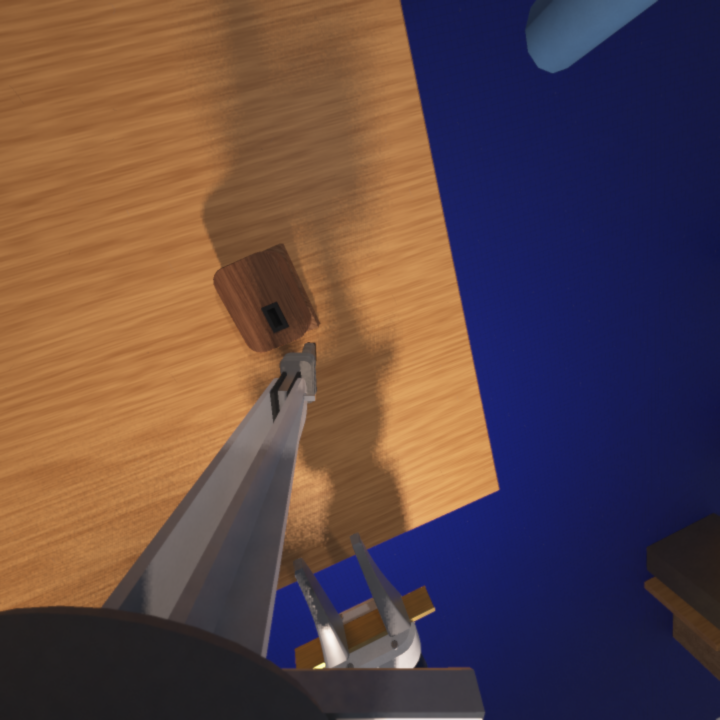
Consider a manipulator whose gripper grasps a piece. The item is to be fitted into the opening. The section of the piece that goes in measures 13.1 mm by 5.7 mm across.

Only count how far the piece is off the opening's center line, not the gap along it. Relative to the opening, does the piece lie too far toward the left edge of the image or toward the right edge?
It lies too far toward the right edge.
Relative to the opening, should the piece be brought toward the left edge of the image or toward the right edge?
It should be brought toward the left edge.
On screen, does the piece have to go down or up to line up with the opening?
Up
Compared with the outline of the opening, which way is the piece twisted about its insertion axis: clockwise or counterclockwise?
It's twisted clockwise.
